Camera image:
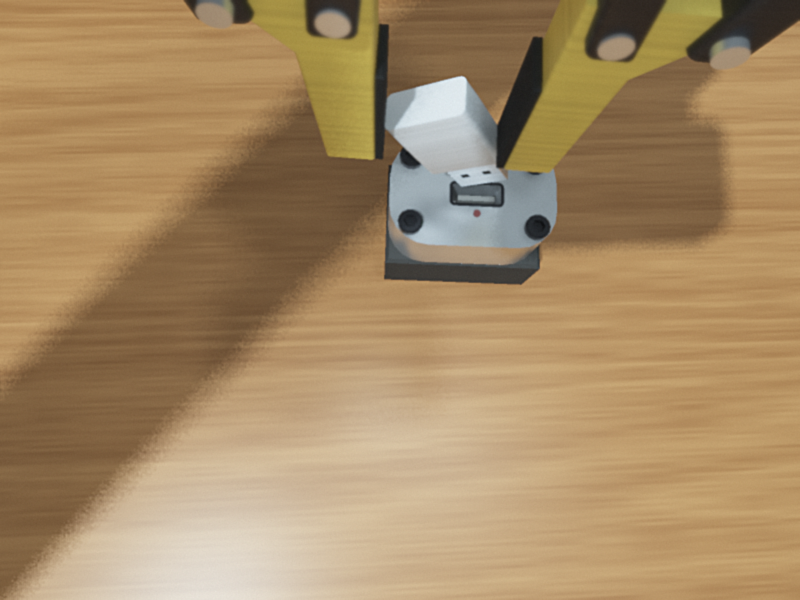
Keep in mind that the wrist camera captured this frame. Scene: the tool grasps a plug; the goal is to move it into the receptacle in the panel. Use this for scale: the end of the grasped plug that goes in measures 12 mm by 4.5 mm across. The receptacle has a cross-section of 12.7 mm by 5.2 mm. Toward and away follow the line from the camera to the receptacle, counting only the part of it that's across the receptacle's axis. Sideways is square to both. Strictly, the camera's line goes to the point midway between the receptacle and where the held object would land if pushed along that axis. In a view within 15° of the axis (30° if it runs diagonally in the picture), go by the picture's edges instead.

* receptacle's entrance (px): (476, 194)
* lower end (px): (484, 174)
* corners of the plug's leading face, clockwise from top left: (461, 170), (508, 162), (508, 180), (461, 187)
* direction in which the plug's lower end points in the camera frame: [0.47, 0.20, 0.86]
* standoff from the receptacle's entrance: 10 mm

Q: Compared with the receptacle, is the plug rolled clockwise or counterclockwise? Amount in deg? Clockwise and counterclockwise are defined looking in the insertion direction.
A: clockwise, 1.9°

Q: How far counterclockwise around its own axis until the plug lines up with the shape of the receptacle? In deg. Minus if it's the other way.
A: +1.9

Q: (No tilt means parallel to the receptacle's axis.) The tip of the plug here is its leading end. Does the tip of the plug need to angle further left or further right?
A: Further left

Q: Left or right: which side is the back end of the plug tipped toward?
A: Left
